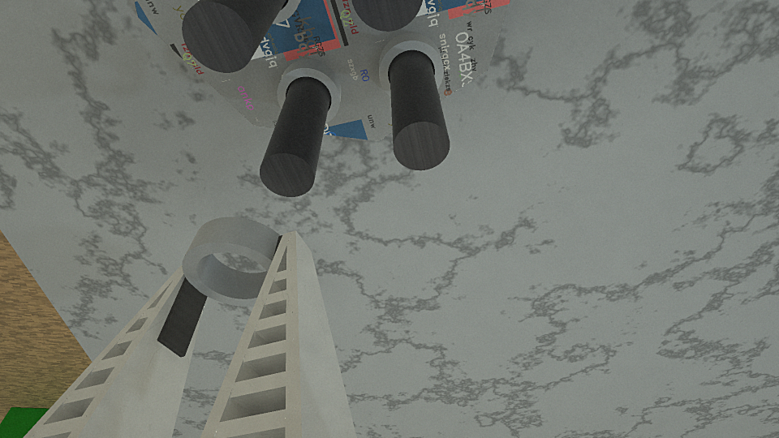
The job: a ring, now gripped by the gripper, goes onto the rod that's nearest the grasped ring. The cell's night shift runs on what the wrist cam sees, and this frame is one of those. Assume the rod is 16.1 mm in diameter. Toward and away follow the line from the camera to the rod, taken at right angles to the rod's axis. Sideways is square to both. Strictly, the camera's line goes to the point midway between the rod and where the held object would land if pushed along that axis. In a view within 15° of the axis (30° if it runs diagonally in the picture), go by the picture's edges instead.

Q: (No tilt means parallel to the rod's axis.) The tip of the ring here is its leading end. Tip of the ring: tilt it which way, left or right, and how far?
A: 2° to the left
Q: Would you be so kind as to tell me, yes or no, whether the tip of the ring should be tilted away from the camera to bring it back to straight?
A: Yes
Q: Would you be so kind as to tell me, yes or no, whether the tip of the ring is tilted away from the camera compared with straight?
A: No
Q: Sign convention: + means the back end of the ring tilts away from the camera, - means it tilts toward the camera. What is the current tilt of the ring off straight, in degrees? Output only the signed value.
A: +2
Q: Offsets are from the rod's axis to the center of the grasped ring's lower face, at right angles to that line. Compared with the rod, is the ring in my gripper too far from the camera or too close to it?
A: It's too far from the camera.
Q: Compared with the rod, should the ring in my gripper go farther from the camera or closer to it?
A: It should go closer to the camera.
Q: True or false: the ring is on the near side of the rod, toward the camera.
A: False
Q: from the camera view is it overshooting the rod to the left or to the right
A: to the left
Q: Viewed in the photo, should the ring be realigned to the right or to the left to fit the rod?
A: Right
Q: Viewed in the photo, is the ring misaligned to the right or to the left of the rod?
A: Left
